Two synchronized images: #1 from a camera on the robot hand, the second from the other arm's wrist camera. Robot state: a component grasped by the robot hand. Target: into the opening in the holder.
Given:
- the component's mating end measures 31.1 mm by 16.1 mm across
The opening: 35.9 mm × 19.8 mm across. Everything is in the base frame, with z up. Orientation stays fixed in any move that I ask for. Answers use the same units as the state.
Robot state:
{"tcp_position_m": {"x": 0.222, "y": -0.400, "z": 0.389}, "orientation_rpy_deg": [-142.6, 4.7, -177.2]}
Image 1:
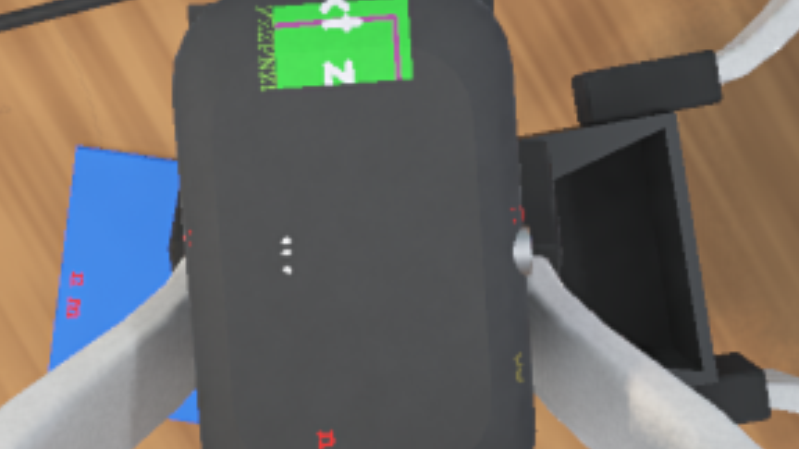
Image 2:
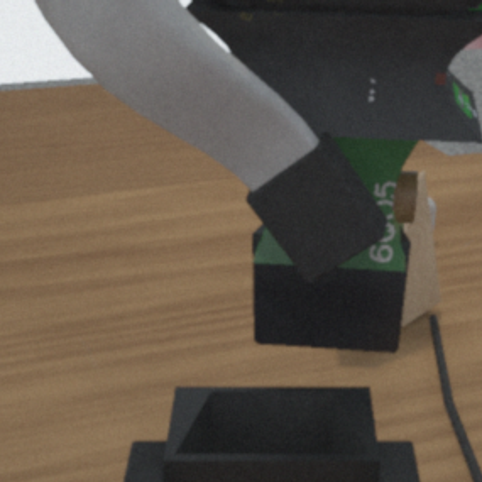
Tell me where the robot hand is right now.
{"x": 0.222, "y": -0.400, "z": 0.389}
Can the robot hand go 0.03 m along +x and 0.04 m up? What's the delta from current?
{"x": 0.030, "y": 0.000, "z": 0.040}
